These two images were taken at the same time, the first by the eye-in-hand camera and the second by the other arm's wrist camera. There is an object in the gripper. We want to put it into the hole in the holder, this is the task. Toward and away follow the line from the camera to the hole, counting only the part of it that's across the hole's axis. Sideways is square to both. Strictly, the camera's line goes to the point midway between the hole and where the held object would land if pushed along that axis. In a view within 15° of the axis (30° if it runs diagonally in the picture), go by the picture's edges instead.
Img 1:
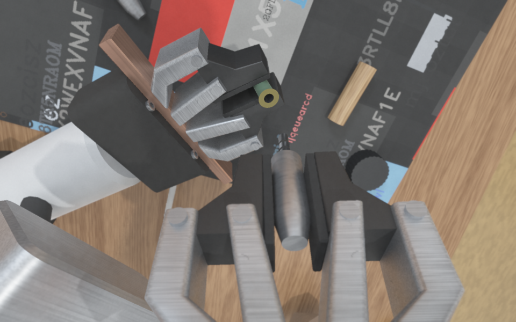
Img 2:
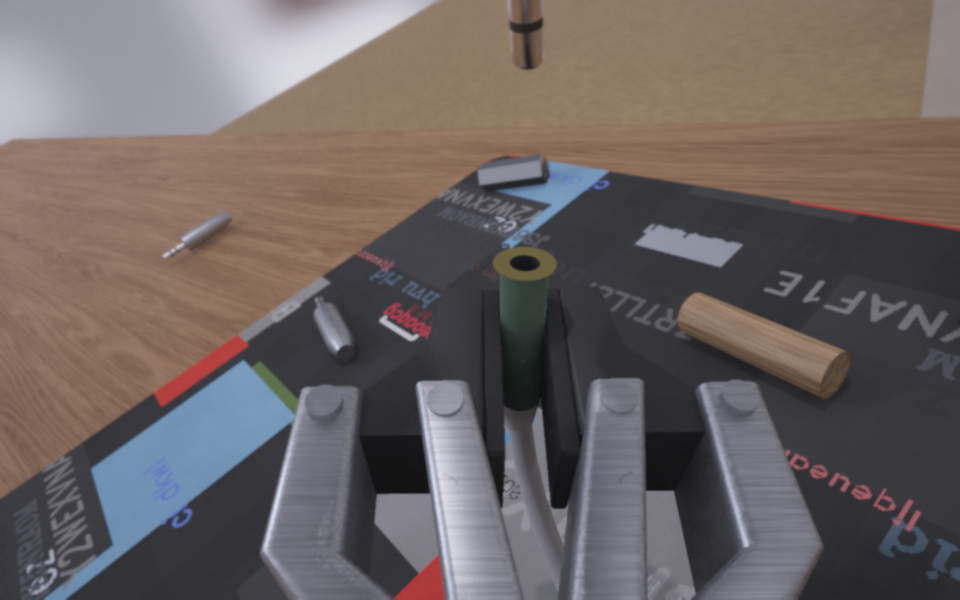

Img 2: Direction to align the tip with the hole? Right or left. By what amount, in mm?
Right, 0.5 mm
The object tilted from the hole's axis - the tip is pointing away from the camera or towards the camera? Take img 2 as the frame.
Away
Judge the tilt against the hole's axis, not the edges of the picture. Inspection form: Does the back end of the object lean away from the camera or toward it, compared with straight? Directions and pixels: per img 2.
The back end leans 14° toward the camera.
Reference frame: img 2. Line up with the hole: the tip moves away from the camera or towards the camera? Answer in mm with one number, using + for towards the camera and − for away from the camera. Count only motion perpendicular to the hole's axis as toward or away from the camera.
-2.5
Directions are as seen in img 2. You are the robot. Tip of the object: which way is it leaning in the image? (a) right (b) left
a
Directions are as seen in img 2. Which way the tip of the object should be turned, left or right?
It should be turned to the left.
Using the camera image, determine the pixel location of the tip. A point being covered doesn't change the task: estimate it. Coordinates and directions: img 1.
(283, 136)
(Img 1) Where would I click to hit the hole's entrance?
(268, 98)
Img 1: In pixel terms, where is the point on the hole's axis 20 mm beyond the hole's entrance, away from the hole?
(283, 123)
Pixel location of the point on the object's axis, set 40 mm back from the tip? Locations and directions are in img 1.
(292, 227)
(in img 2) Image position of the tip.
(528, 64)
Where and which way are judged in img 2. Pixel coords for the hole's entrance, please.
(524, 263)
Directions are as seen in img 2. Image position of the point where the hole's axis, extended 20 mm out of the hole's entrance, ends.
(530, 120)
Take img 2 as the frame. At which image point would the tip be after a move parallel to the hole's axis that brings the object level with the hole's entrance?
(521, 272)
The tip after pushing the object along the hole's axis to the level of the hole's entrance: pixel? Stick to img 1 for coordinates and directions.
(263, 100)
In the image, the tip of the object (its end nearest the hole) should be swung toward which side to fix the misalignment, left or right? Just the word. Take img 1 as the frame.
left
